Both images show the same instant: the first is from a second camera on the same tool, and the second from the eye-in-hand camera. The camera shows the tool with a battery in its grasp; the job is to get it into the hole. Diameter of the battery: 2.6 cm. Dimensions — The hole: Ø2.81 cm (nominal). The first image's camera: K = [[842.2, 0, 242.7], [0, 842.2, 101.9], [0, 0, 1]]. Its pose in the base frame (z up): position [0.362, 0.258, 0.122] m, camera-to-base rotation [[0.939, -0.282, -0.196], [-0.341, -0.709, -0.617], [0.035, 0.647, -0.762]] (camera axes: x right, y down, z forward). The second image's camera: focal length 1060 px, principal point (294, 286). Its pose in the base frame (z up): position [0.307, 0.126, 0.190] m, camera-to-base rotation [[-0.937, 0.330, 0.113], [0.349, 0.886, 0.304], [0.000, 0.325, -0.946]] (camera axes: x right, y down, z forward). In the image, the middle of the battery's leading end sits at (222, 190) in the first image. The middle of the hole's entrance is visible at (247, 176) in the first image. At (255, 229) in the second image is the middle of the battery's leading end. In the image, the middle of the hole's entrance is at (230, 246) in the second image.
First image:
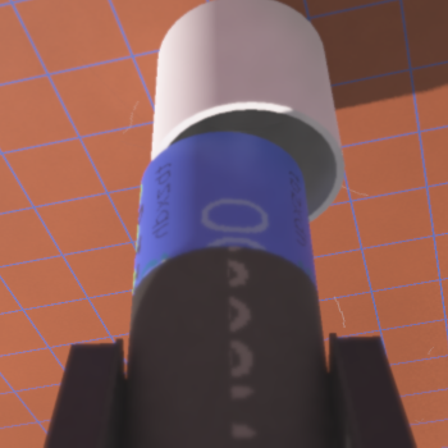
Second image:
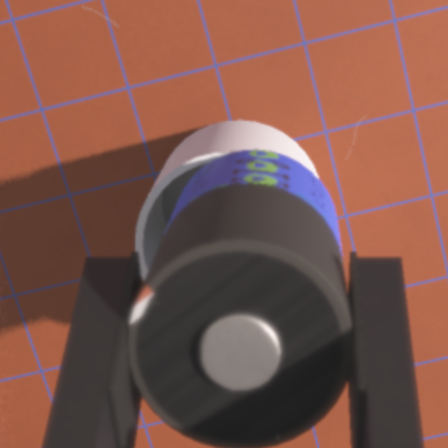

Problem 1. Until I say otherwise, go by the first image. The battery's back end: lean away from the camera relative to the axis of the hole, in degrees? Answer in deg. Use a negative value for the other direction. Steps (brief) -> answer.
If it were straight, the battery would be seen about 46° from end-on
It's seen about 46° from end-on
Its back end leans 46 - 46 = 0°
=> 0

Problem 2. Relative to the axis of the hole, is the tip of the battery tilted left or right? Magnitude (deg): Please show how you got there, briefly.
Tip at (222, 190)
30 mm back along its center line: (226, 355)
If it were straight, that would be at (226, 355)
The difference has a component of 0.0 px right
At about 7.57 px/mm, that's 0.0 / 7.57 = 0.0 mm
Its back end leans asin(0.0 / 30) = 0° that way
=> 0°

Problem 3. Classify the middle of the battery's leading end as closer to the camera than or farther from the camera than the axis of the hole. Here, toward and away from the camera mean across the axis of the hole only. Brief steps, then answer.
The first image: tip at (222, 190), hole at (247, 176)
The second image: tip at (255, 229), hole at (230, 246)
Let g be the gap along the axis, d the offset away from the first image's camera, and s the offset to the right in the first image
s ≈ -4.1 mm
In the first image it looks 2.0 mm out along the axis: 0.71 g + 0.7 d + 0.02 s = 2.0
In the second image it looks -3.4 mm out along the axis: 0.29 g - 0.93 d + 0.22 s = -3.4
Solving: g = 0.2 mm, d = 2.8 mm
=> Farther

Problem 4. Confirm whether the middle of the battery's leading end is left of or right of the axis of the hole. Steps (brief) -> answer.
Tip at (222, 190), hole at (247, 176)
Gap along the axis ≈ 0.2 mm
Pushed straight in, it lands at (222, 189)
Its miss has a component of 25.6 px left
Scale that way ≈ 6.31 px/mm
Offset = 25.6 / 6.31 = 4.1 mm
=> Left

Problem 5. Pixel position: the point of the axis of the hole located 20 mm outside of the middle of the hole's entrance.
(253, 278)

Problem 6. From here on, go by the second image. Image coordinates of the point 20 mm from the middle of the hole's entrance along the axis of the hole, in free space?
(222, 287)

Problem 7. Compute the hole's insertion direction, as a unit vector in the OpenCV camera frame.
[0.00, -0.32, 0.95]

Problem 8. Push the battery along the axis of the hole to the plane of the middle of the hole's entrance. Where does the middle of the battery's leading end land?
(255, 229)

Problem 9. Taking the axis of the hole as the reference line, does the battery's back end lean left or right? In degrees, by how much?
0°
